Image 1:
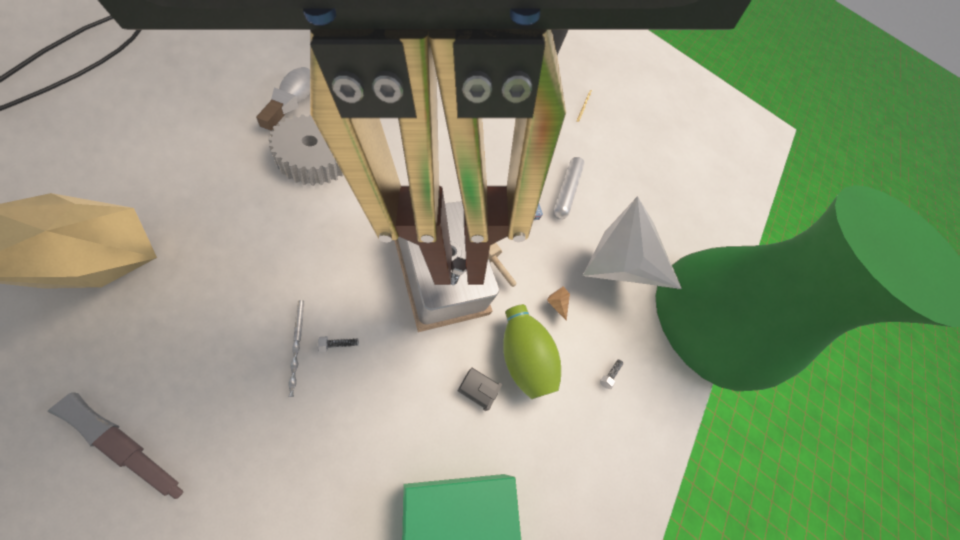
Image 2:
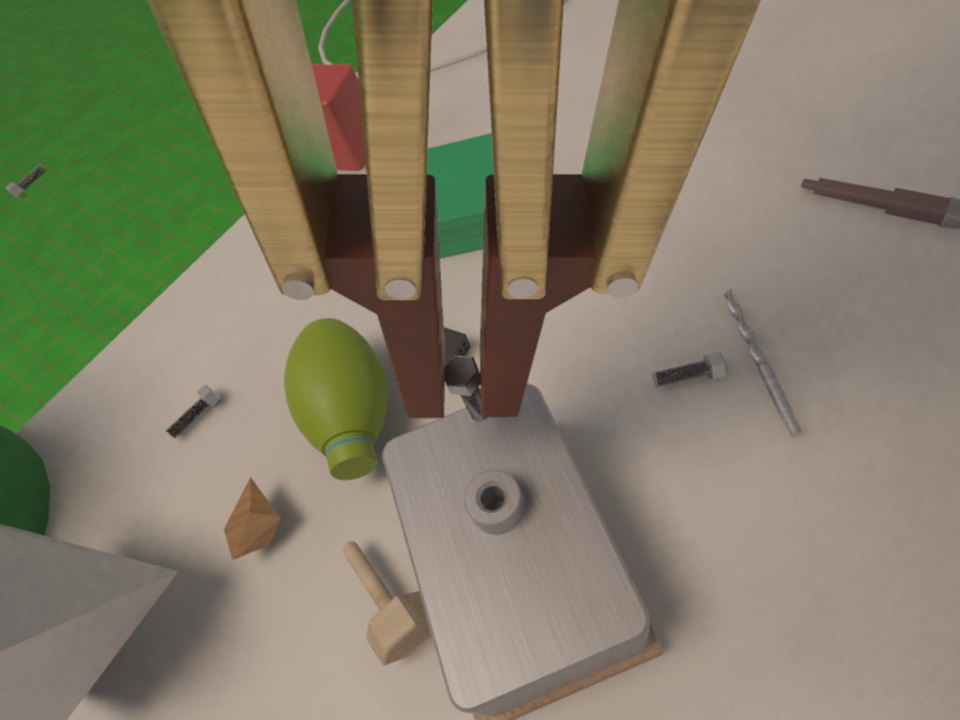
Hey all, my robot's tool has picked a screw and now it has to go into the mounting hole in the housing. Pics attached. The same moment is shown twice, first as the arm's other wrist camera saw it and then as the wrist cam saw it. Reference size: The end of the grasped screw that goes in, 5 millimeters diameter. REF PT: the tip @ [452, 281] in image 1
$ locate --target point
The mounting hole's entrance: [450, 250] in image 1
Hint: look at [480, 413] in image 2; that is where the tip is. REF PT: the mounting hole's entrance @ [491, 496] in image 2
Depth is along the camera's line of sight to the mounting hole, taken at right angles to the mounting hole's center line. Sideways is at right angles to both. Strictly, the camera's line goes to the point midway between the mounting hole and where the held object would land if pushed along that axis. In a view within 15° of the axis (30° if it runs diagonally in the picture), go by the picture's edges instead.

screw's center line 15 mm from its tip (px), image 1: [458, 269]
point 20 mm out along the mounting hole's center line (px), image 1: [456, 232]
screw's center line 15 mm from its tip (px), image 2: [466, 384]
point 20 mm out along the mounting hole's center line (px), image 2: [472, 464]
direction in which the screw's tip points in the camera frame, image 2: [0.21, 0.52, 0.83]
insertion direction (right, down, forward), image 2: [0.21, 0.52, 0.83]
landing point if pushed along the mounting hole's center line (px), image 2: [482, 418]
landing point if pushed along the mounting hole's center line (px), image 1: [452, 283]

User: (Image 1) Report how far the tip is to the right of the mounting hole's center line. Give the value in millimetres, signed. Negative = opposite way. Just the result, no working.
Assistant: +7.2

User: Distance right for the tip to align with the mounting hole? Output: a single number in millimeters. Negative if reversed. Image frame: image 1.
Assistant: -7.2

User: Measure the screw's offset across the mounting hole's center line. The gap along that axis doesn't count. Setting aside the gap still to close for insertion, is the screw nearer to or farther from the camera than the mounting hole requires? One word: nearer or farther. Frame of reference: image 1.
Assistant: nearer

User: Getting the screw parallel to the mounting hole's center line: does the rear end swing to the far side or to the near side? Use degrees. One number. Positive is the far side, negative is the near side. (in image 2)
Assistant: 0
